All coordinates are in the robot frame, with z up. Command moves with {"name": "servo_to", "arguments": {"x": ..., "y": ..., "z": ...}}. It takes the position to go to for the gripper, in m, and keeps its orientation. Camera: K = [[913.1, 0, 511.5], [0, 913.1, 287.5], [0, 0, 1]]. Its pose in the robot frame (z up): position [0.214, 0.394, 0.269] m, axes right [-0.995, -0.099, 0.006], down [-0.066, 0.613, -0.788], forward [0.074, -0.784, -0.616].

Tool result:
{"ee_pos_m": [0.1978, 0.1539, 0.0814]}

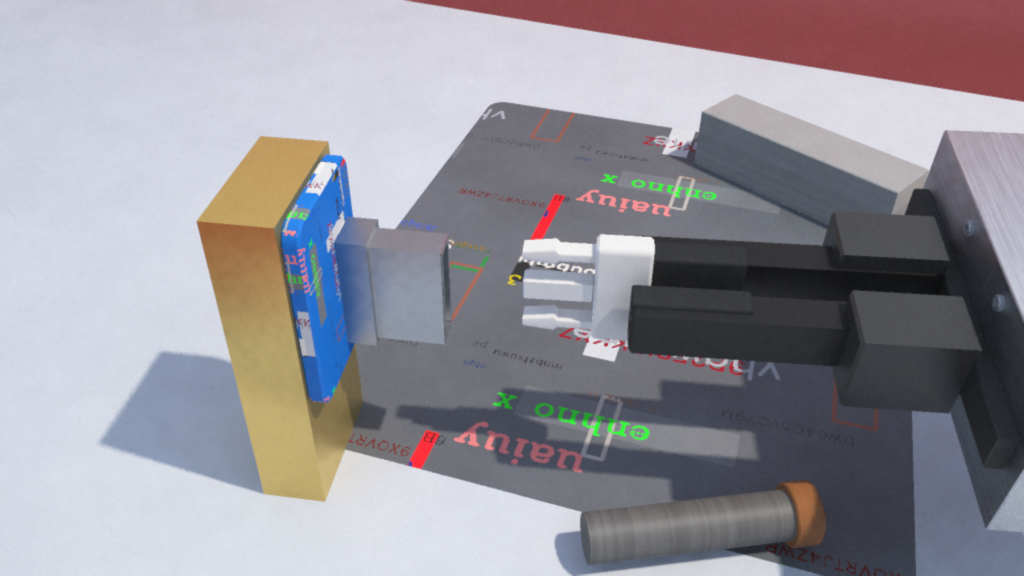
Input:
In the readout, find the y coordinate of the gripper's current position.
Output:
0.1539 m
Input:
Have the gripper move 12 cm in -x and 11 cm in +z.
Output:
{"name": "servo_to", "arguments": {"x": 0.0778, "y": 0.1539, "z": 0.1914}}
